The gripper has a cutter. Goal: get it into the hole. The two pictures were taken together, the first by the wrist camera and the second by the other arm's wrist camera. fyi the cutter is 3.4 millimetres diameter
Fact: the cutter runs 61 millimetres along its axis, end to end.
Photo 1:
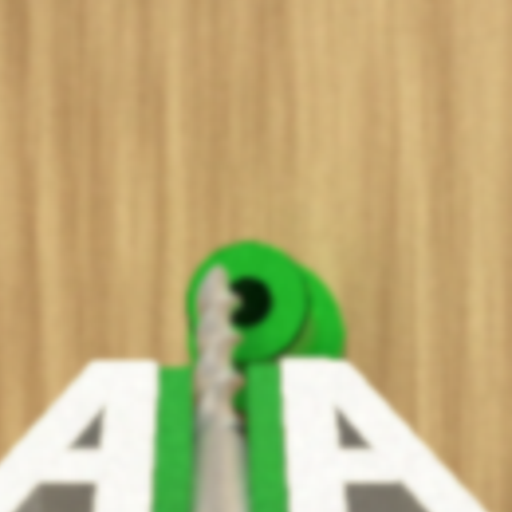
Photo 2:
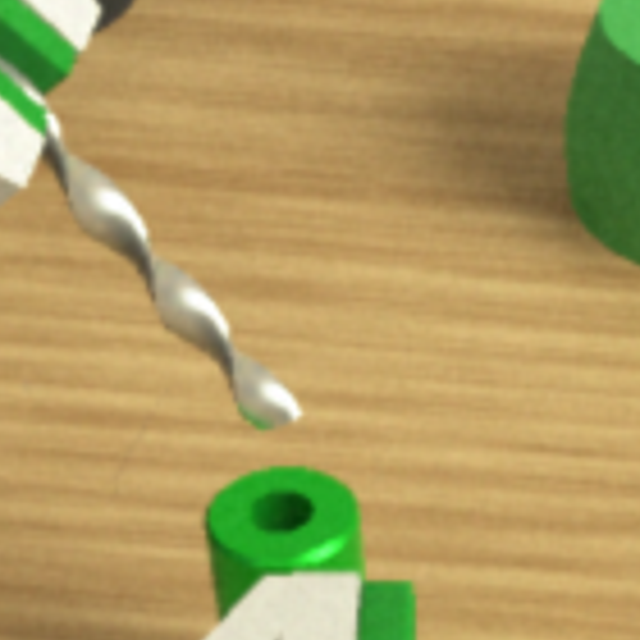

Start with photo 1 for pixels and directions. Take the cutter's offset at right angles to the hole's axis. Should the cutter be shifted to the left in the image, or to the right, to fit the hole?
It should be shifted to the right.
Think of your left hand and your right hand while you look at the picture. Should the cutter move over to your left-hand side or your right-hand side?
It should move over to the right-hand side.
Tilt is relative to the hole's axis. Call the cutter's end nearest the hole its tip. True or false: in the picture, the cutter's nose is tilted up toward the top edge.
True
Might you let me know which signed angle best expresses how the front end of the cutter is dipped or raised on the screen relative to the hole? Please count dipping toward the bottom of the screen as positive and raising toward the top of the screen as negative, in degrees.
-29°
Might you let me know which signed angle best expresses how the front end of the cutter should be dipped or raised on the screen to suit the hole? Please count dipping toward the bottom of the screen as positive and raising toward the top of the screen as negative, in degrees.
+29°
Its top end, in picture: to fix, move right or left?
left
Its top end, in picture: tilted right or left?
right
